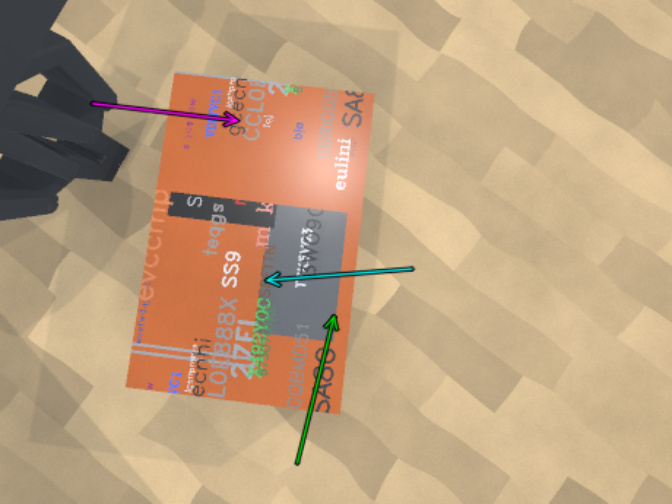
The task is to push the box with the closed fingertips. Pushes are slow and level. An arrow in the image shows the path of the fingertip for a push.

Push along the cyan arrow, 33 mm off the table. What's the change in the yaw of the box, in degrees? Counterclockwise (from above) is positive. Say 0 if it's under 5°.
-25
